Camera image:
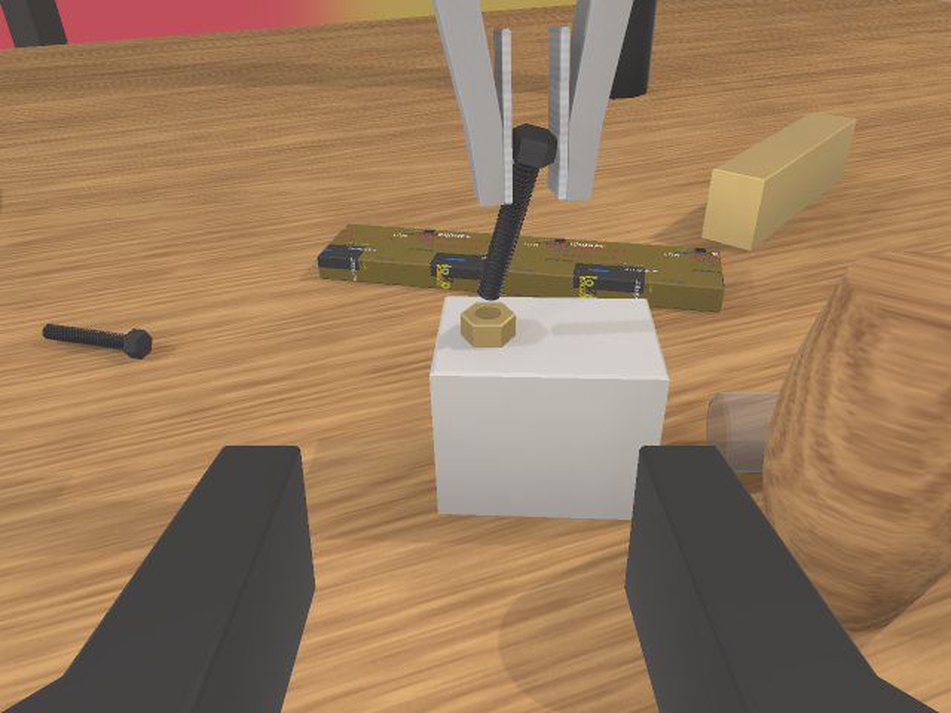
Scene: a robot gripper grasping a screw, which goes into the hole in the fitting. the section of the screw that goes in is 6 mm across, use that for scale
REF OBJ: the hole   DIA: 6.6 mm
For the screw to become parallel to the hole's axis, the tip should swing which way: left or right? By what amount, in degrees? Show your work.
Tip at (488, 293)
30 mm back along its center line: (521, 183)
If it were straight, that would be at (487, 173)
The difference has a component of 33.8 px right
At about 4.59 px/mm, that's 33.8 / 4.59 = 7.4 mm
Its back end leans asin(7.4 / 30) = 14° that way, so its tip points left
So: 14 deg right
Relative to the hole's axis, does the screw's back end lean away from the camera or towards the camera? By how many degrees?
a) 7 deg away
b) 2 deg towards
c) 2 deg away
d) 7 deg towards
d
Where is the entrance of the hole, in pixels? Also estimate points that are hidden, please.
(488, 313)
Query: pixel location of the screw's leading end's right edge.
(499, 296)
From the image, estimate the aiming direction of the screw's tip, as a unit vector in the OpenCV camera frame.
[-0.22, 0.74, 0.63]
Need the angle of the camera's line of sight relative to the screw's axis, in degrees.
56
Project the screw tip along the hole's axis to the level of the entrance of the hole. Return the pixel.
(488, 314)
